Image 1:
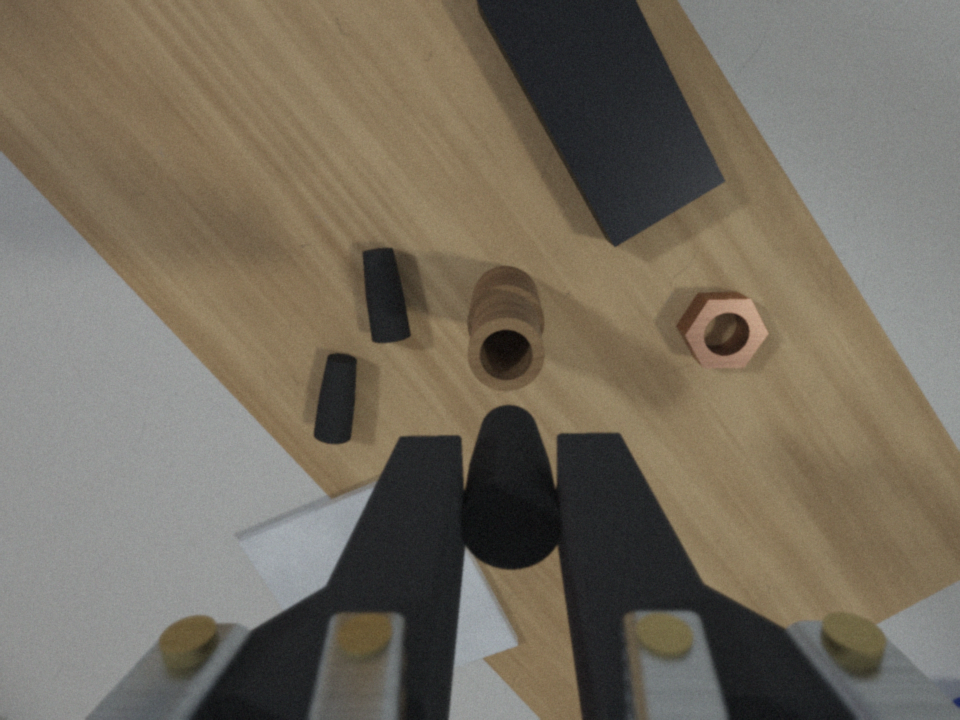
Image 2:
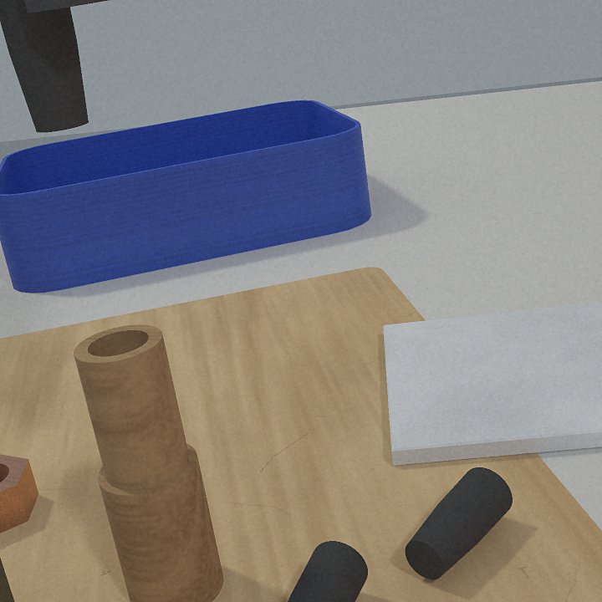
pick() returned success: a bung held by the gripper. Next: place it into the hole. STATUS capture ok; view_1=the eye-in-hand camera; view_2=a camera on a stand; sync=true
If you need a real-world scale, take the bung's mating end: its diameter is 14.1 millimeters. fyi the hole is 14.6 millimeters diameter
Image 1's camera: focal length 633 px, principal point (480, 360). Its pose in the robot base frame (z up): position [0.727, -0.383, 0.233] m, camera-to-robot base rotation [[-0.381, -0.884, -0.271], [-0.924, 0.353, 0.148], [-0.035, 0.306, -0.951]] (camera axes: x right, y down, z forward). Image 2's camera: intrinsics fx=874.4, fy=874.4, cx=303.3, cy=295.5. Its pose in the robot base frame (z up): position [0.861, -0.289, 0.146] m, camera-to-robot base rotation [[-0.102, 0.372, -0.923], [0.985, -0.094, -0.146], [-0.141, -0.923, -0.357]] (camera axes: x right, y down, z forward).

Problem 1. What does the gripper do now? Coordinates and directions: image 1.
Move the bung 1 mm further from the camera. Then guide it straight in.
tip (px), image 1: (508, 431)
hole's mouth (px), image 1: (506, 355)
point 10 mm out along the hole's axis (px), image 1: (506, 366)
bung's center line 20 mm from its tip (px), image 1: (509, 481)
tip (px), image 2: (62, 126)
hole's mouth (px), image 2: (118, 342)
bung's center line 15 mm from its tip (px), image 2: (45, 55)
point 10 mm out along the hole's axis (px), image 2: (109, 304)
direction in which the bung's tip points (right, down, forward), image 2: [0.14, 0.92, 0.36]
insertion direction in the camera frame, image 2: [0.14, 0.92, 0.36]
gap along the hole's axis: 52 mm
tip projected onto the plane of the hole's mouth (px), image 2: (115, 344)
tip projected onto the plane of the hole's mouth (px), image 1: (507, 352)
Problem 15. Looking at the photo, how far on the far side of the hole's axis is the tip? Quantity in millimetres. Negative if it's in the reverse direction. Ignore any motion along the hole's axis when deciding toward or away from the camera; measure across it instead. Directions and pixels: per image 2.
0
